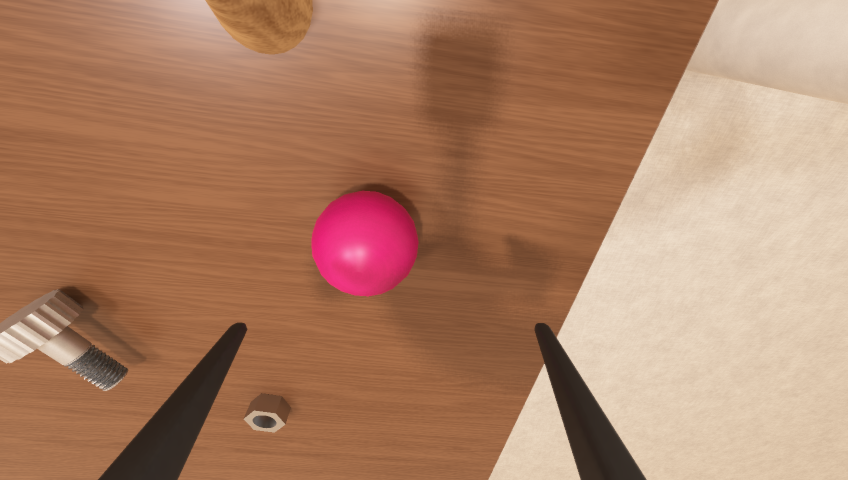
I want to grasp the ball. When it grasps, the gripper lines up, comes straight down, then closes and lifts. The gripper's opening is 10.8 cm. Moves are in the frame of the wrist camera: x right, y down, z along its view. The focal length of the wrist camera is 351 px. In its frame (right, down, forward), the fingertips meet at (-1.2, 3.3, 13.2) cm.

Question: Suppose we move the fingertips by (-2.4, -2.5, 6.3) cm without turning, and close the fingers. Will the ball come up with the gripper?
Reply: Yes.
